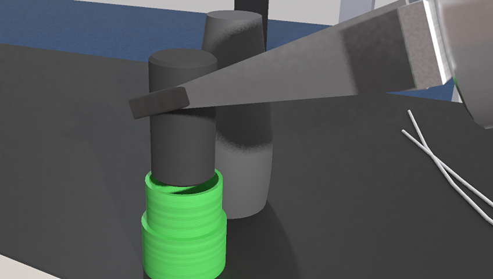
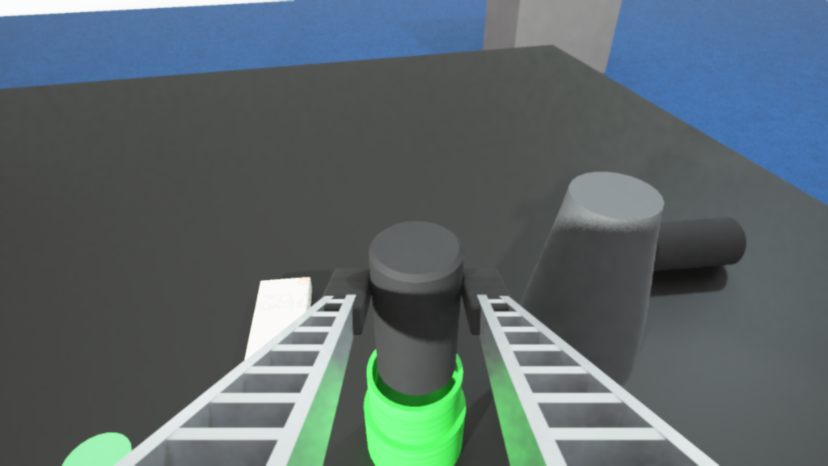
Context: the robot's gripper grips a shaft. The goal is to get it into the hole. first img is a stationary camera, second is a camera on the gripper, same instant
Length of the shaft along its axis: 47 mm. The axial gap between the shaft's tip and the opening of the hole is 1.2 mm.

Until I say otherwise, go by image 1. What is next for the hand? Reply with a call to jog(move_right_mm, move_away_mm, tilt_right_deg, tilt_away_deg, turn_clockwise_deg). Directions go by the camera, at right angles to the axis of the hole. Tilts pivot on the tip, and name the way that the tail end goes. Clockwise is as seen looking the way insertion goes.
jog(0.4, -1.0, 0, 0, 0)
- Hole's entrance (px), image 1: (184, 178)
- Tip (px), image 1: (183, 174)
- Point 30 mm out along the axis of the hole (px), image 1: (183, 104)
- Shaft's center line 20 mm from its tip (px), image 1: (183, 126)
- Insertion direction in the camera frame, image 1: [-0.04, 0.92, 0.38]
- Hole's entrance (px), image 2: (414, 369)
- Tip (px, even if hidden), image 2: (416, 364)
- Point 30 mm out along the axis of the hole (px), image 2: (414, 299)
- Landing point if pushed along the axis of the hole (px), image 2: (416, 366)
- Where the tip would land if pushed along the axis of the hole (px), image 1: (183, 177)
